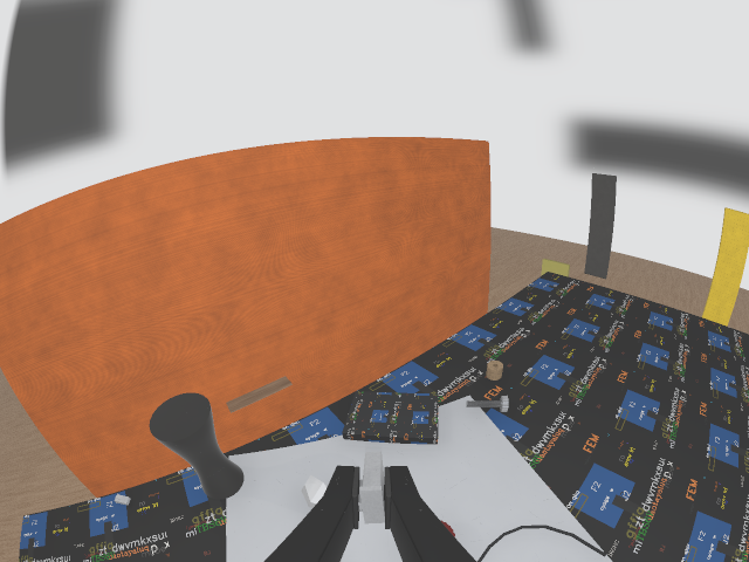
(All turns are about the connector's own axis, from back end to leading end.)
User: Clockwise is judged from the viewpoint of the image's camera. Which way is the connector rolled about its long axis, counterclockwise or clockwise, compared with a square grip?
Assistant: Counterclockwise

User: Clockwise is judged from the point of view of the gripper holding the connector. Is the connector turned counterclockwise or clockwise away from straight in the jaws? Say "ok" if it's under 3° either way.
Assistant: Counterclockwise

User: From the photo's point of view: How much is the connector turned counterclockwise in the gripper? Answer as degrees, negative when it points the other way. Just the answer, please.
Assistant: 5
